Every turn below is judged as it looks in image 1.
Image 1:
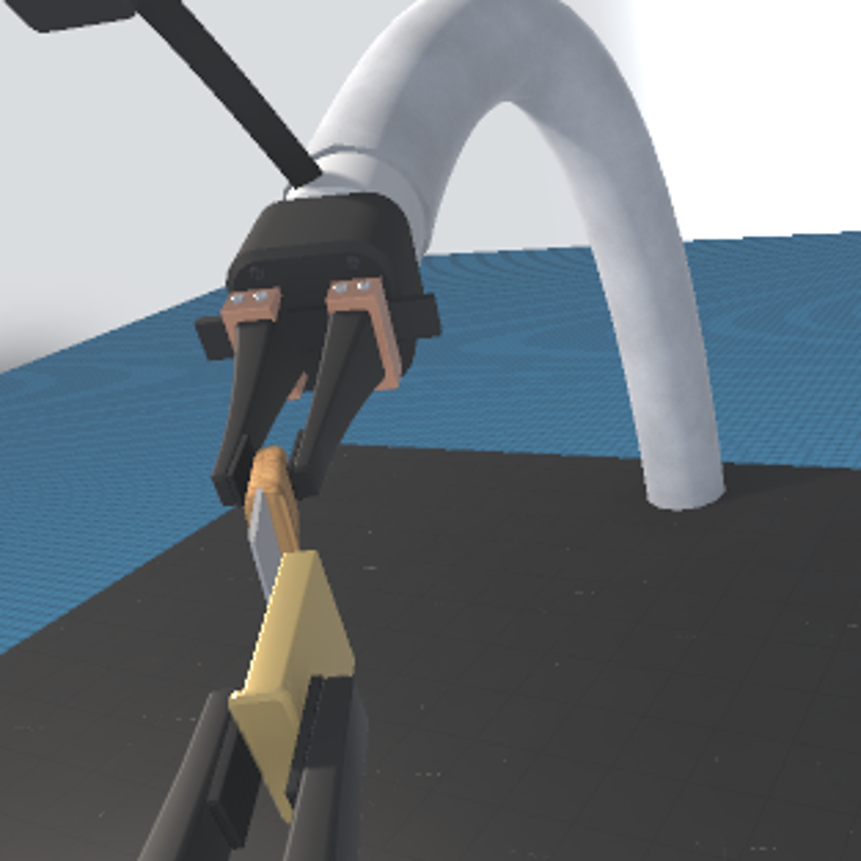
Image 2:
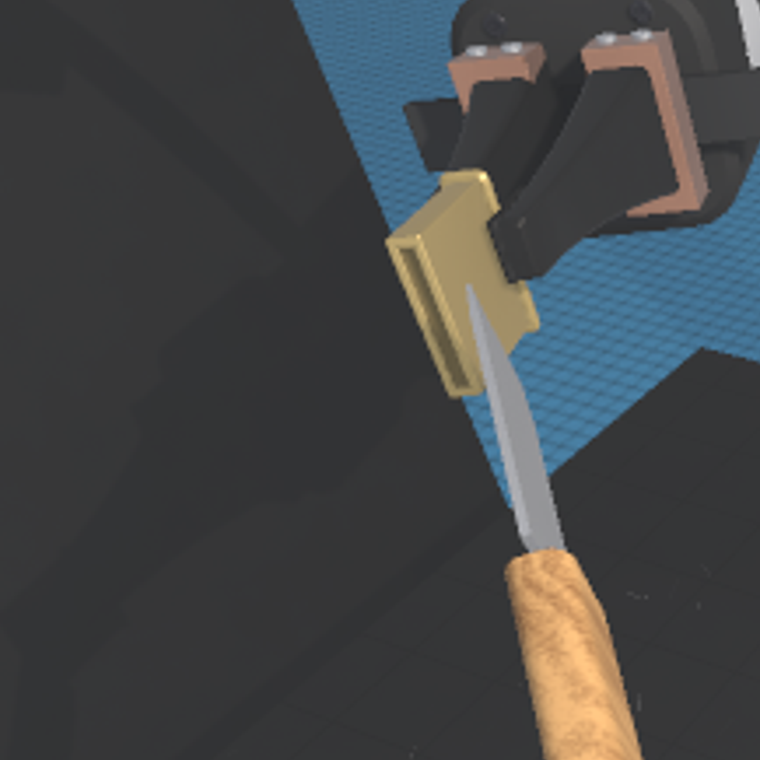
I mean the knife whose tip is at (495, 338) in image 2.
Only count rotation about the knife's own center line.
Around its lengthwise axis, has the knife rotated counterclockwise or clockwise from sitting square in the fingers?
counterclockwise
